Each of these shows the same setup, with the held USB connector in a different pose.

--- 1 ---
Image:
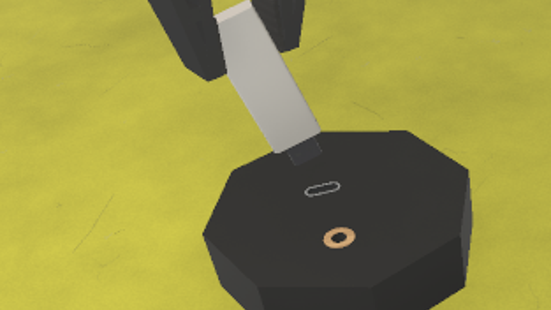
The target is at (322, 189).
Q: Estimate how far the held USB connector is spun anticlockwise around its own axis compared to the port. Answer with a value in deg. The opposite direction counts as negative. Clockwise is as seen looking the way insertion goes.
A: 2
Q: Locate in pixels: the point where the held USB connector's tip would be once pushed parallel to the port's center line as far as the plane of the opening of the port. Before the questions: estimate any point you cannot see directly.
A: (316, 193)
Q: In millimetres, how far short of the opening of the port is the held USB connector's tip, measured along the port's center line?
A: 12.1 mm

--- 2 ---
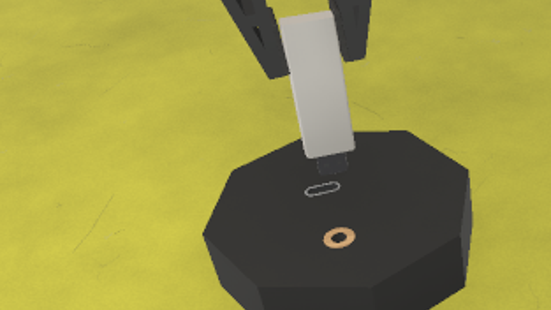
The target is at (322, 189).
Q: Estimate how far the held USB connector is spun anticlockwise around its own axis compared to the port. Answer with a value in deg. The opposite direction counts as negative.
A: -1
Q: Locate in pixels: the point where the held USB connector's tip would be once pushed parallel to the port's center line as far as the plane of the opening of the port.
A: (336, 181)
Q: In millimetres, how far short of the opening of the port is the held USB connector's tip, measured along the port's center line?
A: 3.7 mm

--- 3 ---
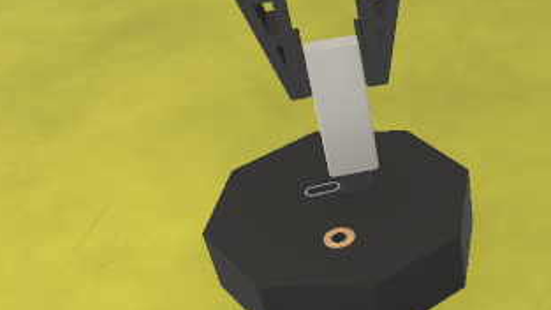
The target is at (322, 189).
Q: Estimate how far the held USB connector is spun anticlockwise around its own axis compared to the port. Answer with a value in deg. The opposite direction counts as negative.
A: -5
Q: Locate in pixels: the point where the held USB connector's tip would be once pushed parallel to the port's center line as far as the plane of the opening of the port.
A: (357, 188)
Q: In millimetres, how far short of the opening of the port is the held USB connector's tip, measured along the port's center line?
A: 0.2 mm

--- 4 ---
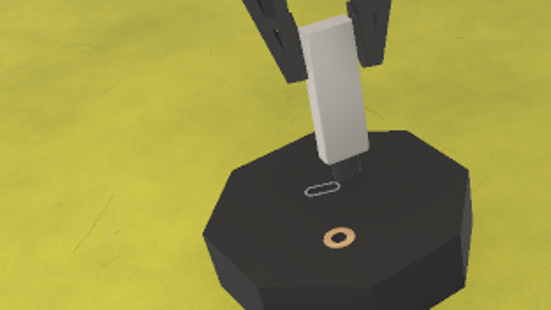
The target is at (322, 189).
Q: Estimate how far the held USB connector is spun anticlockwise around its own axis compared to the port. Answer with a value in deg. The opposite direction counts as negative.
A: 18
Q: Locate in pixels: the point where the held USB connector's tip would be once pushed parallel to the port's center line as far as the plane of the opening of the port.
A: (348, 179)
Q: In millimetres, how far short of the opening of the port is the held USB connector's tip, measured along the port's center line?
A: 1.6 mm
